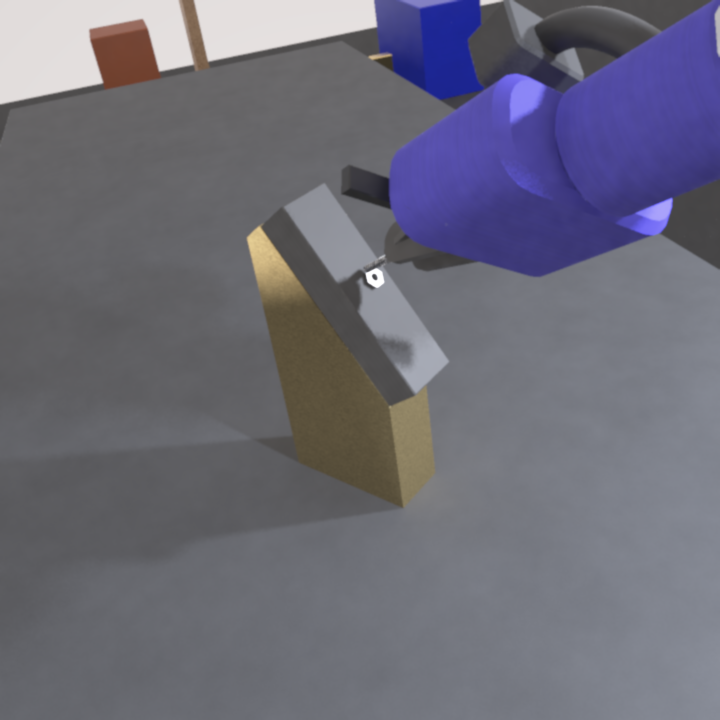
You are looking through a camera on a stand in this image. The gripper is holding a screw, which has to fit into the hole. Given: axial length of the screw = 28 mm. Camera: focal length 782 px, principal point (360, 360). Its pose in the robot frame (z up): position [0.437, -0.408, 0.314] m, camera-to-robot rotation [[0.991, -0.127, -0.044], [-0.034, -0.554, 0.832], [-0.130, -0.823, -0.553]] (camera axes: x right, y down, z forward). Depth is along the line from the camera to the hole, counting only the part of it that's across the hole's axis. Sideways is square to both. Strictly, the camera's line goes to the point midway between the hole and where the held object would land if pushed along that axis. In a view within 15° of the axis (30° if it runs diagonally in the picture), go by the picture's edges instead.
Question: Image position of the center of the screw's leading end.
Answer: (366, 269)
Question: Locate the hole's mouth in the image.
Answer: (374, 277)
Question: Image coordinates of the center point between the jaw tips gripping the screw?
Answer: (401, 252)
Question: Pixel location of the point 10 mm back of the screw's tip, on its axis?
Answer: (380, 262)
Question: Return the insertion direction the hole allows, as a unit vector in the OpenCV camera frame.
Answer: [-0.55, 0.29, 0.78]
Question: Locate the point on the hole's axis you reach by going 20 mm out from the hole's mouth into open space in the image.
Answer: (399, 260)
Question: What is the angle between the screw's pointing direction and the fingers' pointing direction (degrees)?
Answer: 11°
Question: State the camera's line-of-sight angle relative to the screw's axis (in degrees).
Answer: 50°
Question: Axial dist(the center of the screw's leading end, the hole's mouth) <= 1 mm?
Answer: yes
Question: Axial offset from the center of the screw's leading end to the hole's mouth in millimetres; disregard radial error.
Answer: 0.4 mm
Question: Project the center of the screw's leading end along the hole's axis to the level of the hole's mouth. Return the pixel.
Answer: (365, 269)
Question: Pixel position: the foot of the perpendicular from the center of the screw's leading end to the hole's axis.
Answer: (375, 276)
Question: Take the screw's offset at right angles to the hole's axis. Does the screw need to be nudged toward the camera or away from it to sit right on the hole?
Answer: Away from it
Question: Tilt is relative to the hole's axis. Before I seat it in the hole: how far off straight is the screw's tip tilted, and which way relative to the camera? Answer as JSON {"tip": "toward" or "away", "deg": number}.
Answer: {"tip": "toward", "deg": 7}
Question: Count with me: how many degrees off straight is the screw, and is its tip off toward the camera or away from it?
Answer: 7 degrees, toward the camera.
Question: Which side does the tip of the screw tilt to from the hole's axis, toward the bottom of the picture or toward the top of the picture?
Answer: up
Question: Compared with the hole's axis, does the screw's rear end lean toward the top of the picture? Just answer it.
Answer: no
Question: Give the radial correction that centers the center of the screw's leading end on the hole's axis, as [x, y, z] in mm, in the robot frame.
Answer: [3.8, -0.4, -4.2]
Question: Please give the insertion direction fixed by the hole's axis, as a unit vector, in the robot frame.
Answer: [-0.62, 0.51, -0.60]
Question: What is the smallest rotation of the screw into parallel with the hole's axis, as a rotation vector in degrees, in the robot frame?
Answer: [0, -7, -6]
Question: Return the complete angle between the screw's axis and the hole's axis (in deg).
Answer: 9°
